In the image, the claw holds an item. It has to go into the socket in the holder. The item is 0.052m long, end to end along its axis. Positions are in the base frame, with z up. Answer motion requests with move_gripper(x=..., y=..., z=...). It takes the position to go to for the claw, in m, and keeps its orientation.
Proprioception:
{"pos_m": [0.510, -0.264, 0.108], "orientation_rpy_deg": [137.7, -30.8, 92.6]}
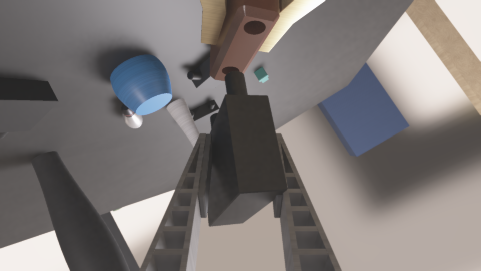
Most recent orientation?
[137.7, -30.8, 92.6]

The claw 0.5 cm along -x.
move_gripper(x=0.505, y=-0.264, z=0.108)
